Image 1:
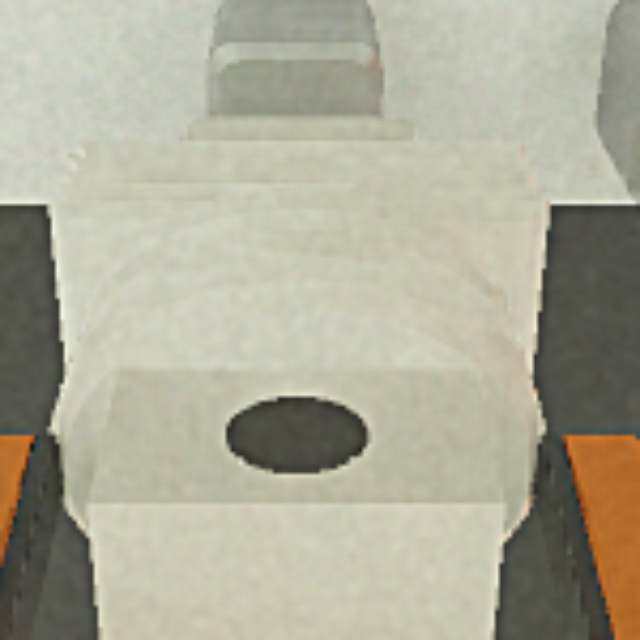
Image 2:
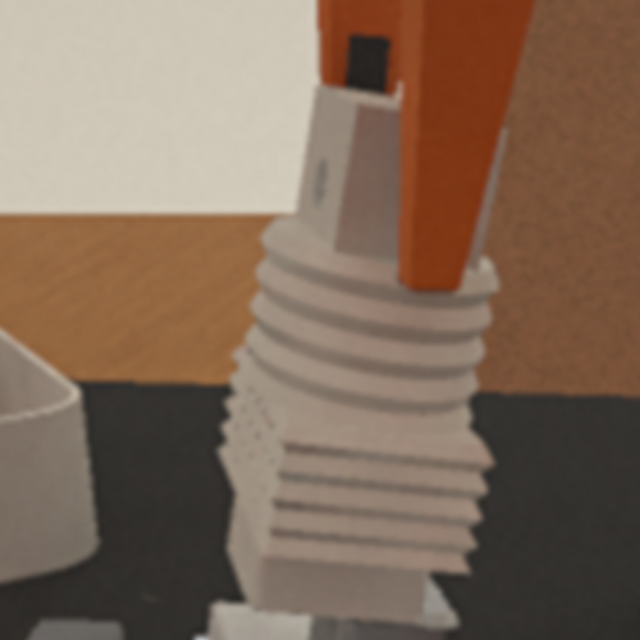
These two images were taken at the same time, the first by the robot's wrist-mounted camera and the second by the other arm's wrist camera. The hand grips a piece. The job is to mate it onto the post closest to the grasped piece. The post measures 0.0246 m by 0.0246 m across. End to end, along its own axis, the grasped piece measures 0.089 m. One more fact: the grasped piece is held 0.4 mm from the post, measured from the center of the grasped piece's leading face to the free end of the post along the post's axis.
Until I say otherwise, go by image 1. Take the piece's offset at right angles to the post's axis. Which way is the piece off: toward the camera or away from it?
Away from the camera, 13.9 mm.

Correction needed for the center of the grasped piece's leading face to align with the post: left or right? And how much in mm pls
0.8 mm left

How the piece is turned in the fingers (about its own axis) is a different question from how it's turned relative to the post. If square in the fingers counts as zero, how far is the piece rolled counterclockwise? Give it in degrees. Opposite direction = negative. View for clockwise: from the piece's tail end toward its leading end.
0

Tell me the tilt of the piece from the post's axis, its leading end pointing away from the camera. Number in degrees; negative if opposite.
1

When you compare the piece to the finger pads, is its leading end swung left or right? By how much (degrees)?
0 degrees
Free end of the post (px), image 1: [294, 133]
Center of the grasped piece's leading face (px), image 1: [300, 226]
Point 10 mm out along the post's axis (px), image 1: [294, 159]
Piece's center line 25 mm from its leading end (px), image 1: [299, 302]
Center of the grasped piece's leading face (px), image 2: [320, 584]
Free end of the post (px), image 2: [389, 589]
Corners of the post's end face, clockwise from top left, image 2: [327, 565], [426, 572], [453, 614], [348, 607]
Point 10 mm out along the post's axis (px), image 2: [397, 541]
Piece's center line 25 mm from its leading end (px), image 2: [343, 460]
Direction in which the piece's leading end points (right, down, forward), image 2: [-0.17, 0.92, 0.34]
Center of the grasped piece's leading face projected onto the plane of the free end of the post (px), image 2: [320, 586]
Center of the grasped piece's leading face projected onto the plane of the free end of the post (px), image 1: [300, 225]
